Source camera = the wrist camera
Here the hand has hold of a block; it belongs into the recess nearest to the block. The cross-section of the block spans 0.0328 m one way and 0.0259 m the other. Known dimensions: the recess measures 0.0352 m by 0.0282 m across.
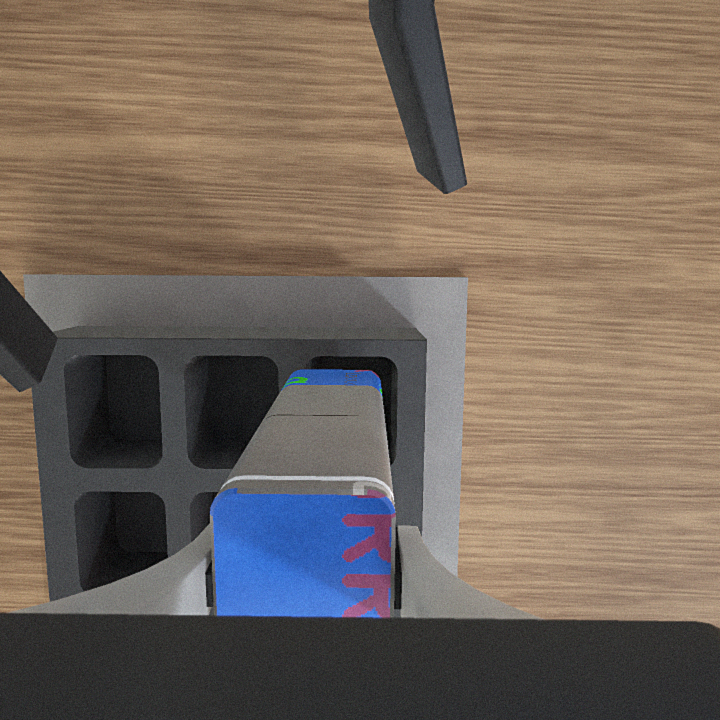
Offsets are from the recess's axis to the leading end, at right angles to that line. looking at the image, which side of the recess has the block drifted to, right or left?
left

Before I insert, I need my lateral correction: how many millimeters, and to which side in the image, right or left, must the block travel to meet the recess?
4.4 mm, right
